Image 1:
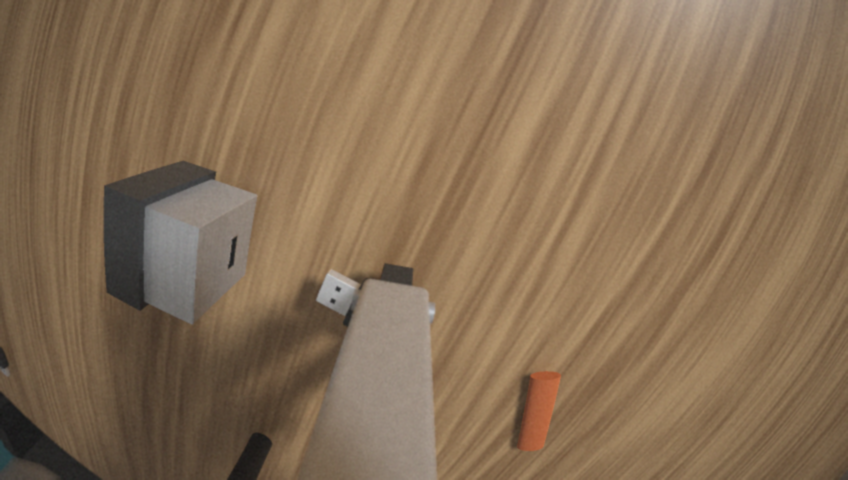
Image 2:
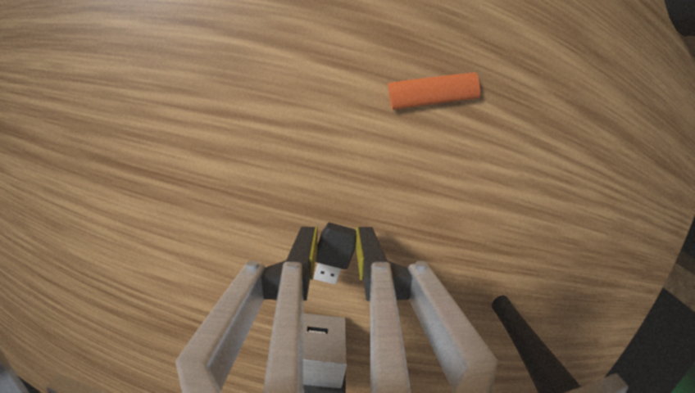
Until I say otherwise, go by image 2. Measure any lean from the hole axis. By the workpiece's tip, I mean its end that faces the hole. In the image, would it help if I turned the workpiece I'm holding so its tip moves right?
Yes
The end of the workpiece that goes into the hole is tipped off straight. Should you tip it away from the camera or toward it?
toward
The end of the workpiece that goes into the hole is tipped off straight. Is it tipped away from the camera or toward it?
away
